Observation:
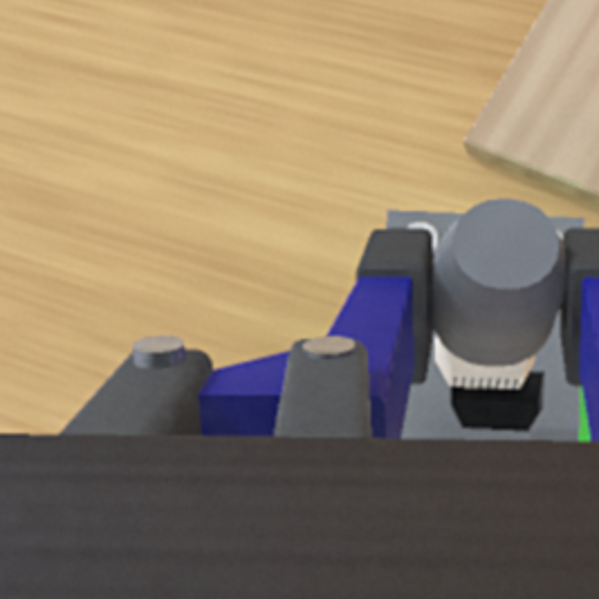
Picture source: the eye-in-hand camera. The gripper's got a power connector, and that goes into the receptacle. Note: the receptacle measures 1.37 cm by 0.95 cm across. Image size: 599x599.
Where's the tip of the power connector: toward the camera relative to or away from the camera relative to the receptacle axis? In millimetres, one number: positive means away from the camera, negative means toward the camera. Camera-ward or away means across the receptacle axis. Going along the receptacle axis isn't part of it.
1.5

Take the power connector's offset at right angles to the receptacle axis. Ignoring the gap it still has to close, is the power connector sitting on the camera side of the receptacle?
No

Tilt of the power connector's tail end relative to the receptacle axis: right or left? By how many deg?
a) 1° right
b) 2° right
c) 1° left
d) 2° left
b

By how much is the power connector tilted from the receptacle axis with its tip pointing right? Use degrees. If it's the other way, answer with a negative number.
-2
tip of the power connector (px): [484, 356]
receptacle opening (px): [496, 399]
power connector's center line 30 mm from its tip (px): [502, 261]
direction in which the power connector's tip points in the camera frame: [0.01, 0.32, 0.95]
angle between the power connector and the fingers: 41°
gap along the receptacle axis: 13.2 mm
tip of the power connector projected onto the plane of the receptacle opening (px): [482, 388]
